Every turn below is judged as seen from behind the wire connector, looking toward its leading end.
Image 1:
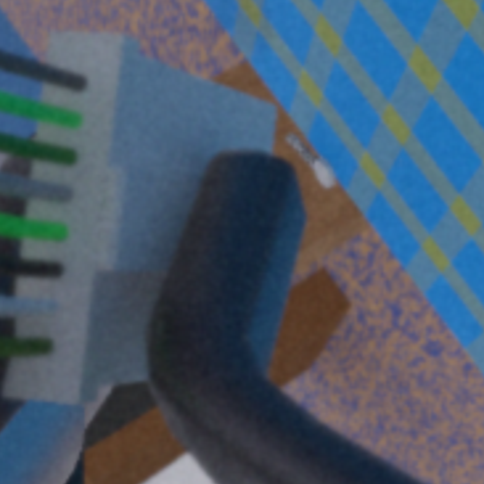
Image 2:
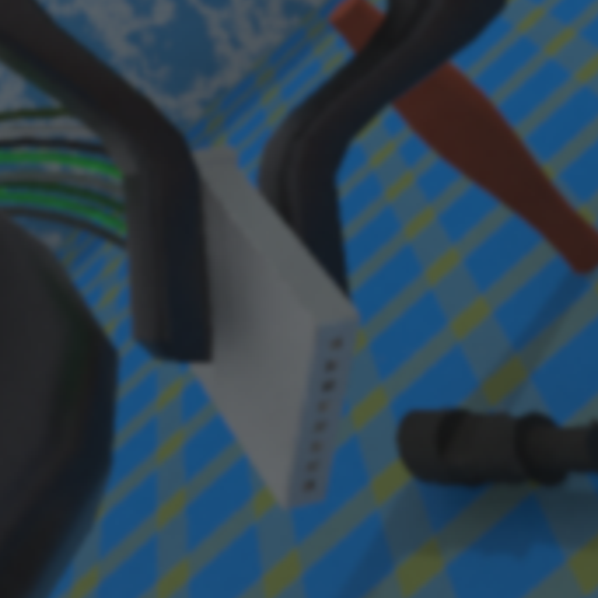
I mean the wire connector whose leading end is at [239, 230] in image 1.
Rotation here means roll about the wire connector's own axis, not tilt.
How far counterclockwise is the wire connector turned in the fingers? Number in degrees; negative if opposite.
-5

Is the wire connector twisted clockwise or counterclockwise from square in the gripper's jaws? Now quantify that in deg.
clockwise, 5 degrees
